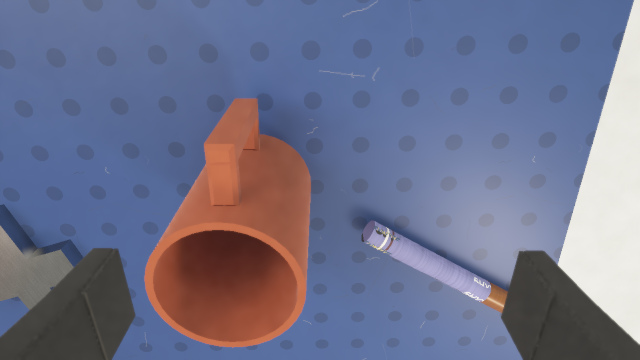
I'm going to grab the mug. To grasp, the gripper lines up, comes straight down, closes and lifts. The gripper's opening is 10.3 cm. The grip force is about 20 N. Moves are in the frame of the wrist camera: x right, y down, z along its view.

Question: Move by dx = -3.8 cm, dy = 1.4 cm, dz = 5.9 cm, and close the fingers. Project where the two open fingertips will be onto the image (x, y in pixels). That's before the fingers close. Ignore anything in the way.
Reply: [103, 280] and [352, 281]

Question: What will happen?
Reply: The fingers miss it, and close on air.
